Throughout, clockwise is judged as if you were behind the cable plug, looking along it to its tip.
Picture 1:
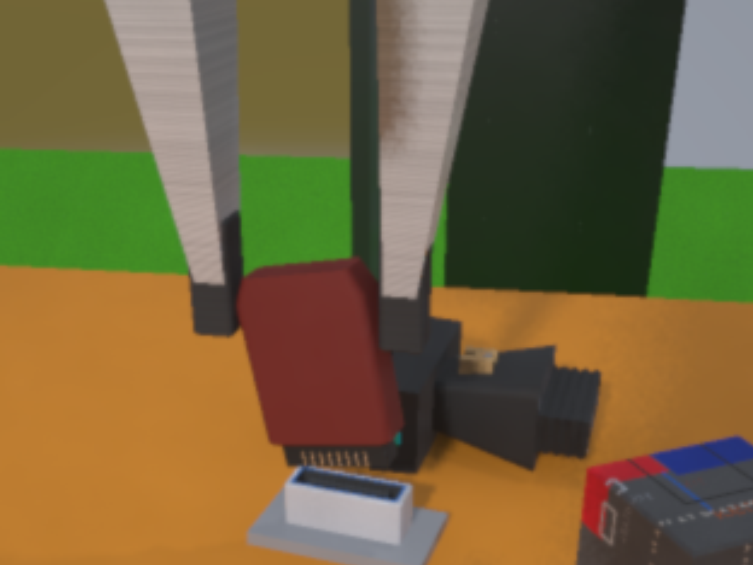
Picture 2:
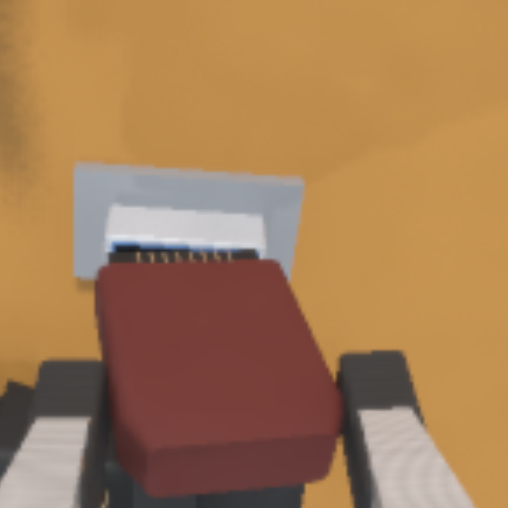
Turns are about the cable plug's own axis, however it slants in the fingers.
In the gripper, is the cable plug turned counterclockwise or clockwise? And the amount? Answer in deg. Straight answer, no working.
7.6 deg clockwise
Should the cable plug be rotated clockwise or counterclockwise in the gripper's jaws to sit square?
Counterclockwise
